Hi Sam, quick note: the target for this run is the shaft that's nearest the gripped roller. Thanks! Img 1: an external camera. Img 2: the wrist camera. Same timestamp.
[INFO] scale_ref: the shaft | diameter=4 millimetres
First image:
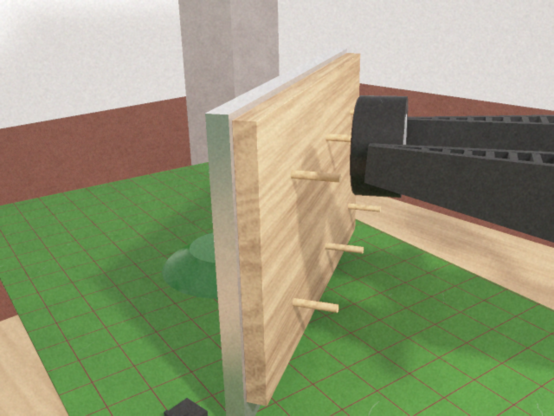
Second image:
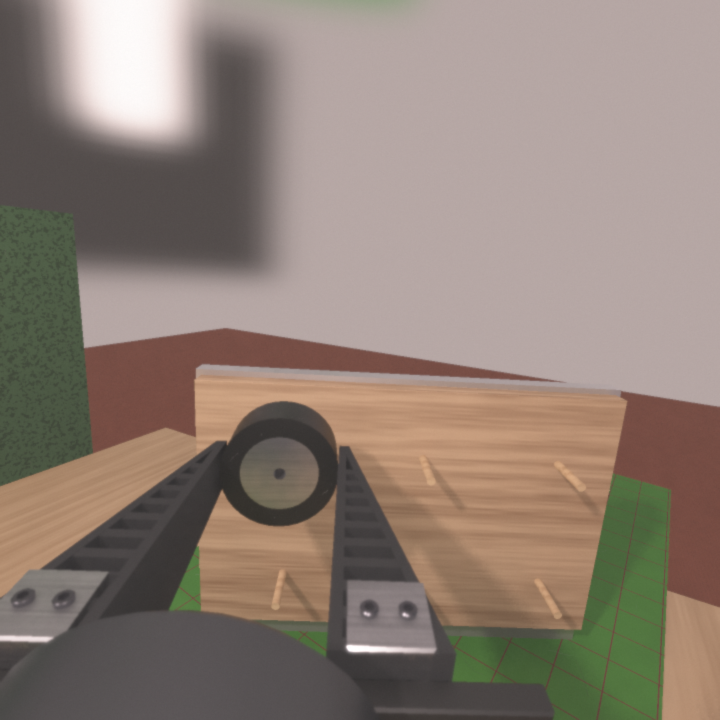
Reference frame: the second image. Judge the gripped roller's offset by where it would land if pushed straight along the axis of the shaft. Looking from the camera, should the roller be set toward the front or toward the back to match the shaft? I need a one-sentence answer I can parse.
It should be set toward the back.
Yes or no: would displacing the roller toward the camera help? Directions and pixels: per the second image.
No
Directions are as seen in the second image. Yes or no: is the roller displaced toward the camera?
Yes
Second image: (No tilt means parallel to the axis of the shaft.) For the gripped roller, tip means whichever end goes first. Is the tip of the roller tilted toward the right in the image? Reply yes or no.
no
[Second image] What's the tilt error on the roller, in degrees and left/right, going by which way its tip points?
3.4° left
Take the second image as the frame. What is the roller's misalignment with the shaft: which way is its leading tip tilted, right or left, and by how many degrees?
Left, 3.4 degrees
